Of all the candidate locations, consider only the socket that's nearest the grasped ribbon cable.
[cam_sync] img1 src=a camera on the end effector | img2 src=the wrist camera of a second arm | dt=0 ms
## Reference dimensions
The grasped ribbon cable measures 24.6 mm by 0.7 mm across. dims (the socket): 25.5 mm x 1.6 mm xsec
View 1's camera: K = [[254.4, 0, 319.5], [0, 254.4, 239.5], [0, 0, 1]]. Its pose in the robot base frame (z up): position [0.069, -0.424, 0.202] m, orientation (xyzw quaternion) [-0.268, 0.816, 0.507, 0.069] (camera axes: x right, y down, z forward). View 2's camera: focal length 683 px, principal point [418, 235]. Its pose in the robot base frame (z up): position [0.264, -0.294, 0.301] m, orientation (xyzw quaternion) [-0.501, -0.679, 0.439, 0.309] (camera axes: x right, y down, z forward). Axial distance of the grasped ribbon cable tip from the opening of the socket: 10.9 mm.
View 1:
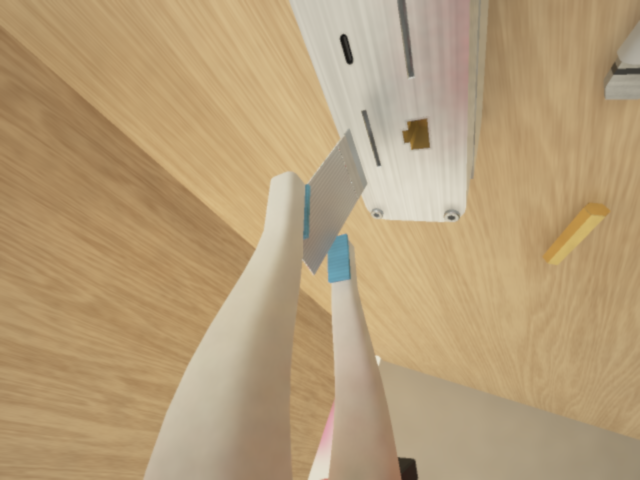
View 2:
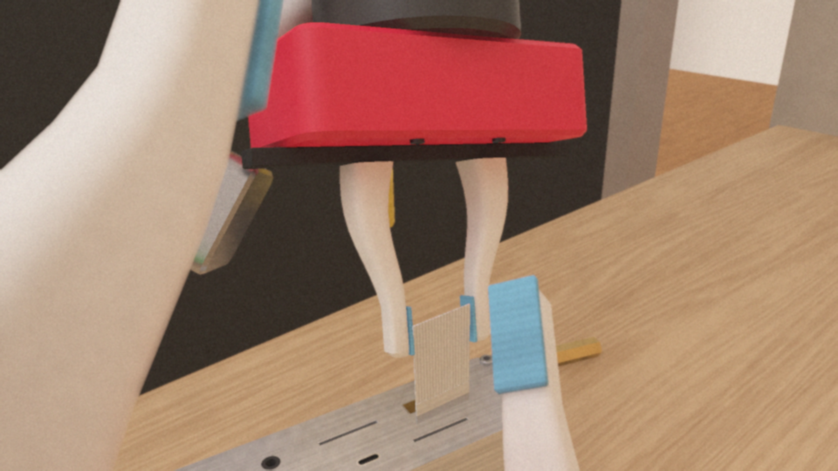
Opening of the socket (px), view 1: [372, 141]
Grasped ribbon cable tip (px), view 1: [358, 158]
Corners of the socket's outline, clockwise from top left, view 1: [361, 111], [365, 110], [381, 166], [377, 166]
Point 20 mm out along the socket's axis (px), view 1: [356, 174]
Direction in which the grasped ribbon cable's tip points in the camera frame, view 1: [0.46, -0.75, 0.47]
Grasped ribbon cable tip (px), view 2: [443, 410]
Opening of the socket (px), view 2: [440, 429]
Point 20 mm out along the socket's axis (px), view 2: [440, 389]
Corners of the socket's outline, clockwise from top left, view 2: [412, 439], [466, 417], [468, 419], [414, 441]
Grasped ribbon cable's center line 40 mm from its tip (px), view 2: [442, 330]
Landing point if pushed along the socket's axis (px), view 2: [443, 432]
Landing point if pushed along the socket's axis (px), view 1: [366, 141]

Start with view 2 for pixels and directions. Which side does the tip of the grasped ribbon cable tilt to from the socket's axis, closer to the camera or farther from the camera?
Farther

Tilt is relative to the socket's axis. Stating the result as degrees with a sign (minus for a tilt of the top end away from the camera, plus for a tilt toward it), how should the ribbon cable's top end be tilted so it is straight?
-4.9°

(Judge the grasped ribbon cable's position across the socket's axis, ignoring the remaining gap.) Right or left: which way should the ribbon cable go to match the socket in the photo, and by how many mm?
Left, 1.0 mm

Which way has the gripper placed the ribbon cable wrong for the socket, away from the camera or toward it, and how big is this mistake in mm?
Toward the camera, 2.0 mm.

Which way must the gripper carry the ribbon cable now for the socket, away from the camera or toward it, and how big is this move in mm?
Away from the camera, 2.0 mm.
